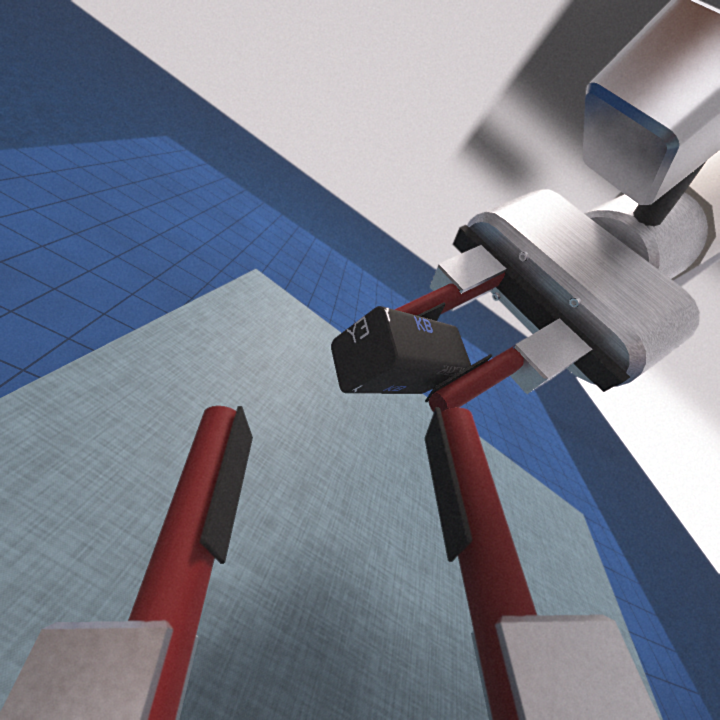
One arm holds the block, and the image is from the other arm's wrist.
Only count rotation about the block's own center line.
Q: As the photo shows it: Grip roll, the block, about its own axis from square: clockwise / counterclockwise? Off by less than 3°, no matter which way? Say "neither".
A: clockwise

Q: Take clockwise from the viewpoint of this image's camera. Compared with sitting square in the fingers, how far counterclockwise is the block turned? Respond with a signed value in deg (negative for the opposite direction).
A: -16
